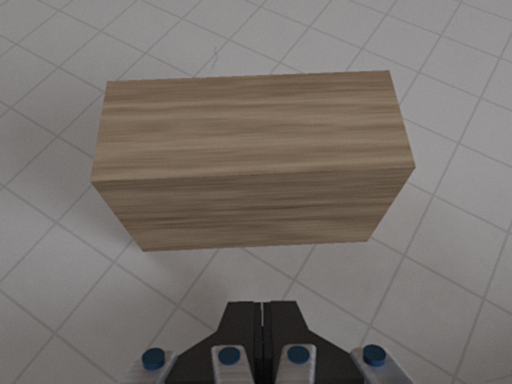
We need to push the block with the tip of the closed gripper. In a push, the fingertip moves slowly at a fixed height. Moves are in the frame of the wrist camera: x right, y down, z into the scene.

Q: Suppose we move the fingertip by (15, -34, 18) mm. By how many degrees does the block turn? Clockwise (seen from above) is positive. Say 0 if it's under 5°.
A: -23
